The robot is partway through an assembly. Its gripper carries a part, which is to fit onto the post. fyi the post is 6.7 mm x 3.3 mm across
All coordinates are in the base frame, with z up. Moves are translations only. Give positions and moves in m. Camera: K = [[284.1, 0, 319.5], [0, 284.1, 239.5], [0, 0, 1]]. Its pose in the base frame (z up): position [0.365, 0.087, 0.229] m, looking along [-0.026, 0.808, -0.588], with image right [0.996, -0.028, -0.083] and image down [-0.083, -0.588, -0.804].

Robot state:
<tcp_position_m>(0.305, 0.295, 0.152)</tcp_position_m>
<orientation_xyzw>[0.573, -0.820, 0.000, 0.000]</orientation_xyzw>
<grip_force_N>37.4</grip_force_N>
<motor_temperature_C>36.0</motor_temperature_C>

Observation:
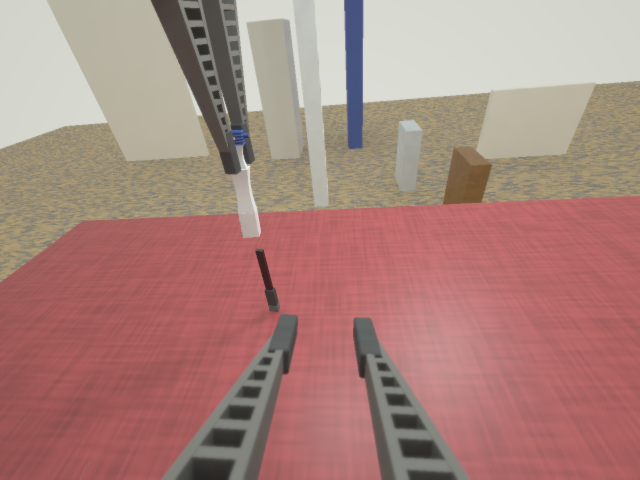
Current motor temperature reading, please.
36.0 C
